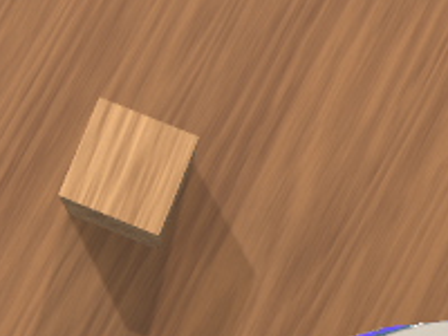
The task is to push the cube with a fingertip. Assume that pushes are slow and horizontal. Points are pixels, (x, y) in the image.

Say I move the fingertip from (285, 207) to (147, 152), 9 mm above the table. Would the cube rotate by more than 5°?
Yes.
